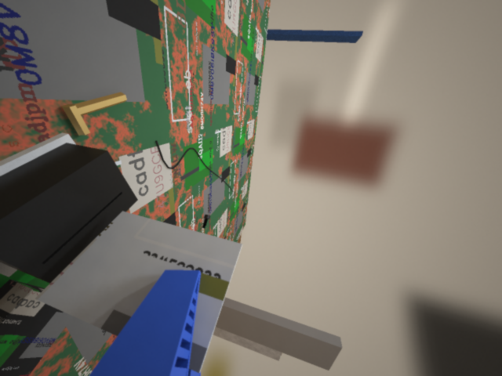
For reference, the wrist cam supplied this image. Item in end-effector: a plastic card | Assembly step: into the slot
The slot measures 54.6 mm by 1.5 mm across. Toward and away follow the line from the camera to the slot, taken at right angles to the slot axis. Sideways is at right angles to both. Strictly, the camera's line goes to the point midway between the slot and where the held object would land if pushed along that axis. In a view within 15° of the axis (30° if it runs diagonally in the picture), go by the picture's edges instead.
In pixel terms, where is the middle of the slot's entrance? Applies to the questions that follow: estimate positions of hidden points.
[89, 222]

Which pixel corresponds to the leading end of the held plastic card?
[86, 247]

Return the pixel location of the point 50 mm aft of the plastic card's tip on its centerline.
[161, 272]

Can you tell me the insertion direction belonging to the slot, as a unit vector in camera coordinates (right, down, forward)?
[-0.96, -0.19, 0.21]

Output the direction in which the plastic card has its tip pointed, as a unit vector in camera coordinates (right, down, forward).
[-0.96, -0.19, 0.21]

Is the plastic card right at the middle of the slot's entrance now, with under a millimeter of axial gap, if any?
no

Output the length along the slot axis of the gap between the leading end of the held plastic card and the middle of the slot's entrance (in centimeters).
1.20 cm

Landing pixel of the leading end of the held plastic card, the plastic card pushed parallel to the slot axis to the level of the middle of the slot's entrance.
[71, 241]

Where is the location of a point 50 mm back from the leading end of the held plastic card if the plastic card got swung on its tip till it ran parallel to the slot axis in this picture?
[161, 272]

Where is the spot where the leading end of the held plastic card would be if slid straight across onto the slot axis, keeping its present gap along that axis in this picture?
[104, 226]

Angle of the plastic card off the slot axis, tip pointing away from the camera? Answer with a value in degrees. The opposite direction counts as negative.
0

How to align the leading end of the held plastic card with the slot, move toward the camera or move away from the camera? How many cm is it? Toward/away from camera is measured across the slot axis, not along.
away, 0.21 cm

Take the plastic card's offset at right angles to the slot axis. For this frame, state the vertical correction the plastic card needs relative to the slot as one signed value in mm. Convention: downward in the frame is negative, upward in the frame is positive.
+13.0 mm

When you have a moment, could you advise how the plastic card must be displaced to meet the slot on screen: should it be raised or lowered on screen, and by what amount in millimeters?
Raised, 13.0 mm
